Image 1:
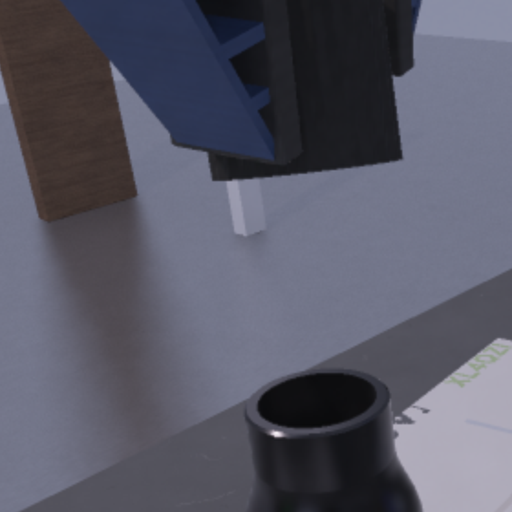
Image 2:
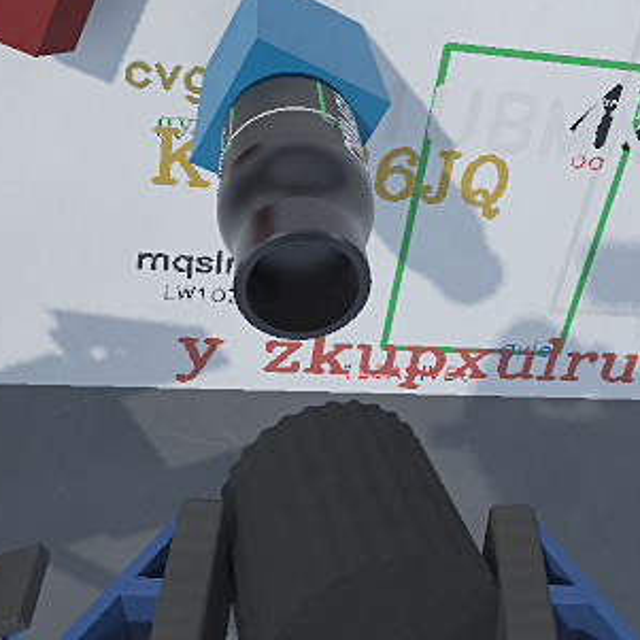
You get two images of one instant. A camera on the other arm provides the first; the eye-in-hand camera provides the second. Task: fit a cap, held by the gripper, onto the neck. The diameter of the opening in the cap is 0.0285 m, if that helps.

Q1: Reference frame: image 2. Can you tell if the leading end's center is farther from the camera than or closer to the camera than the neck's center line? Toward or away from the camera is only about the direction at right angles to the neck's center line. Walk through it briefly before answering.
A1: Image 2: leading end at (325, 491), neck at (303, 288)
Image 1: leading end at (308, 169), neck at (317, 399)
Let g be the gap along the axis, d the offset away from image 2's camera, and s the offset to the right in image 2
s ≈ 0.8 mm
In image 2 it looks 30.6 mm out along the axis: 0.61 g + 0.79 d = 30.6
In image 1 it looks 39.1 mm out along the axis: 0.89 g - 0.23 d + 0.39 s = 39.1
Solving: g = 44.7 mm, d = 4.2 mm
So: Farther

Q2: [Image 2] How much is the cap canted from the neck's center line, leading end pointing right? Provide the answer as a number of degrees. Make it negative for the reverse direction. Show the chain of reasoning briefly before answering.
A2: Leading end at (325, 491)
20 mm back along its center line: (363, 602)
If it were straight, that would be at (337, 623)
The difference has a component of 28.1 px right
At about 7.76 px/mm, that's 28.1 / 7.76 = 3.6 mm
Its rear end leans asin(3.6 / 20) = 10° that way, so its leading end points left
So: -10

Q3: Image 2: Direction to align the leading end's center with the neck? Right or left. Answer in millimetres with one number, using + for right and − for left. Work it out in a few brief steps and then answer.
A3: Leading end at (325, 491), neck at (303, 288)
Gap along the axis ≈ 44.6 mm
Pushed straight on, it lands at (308, 303)
Its miss has a component of 3.8 px right
Scale that way ≈ 4.96 px/mm
Offset = 3.8 / 4.96 = 0.8 mm
So: -0.8

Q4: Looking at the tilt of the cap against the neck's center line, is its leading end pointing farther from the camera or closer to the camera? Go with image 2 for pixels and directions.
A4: Farther

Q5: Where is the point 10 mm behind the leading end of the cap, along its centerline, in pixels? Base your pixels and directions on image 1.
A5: (299, 109)

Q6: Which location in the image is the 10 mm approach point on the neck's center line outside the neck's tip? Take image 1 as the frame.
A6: (310, 352)

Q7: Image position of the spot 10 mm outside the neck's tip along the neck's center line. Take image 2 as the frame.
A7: (305, 321)

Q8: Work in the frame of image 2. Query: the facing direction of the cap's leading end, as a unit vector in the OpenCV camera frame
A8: [-0.30, -0.30, 0.91]

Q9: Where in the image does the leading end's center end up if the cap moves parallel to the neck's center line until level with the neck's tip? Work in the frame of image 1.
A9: (338, 399)
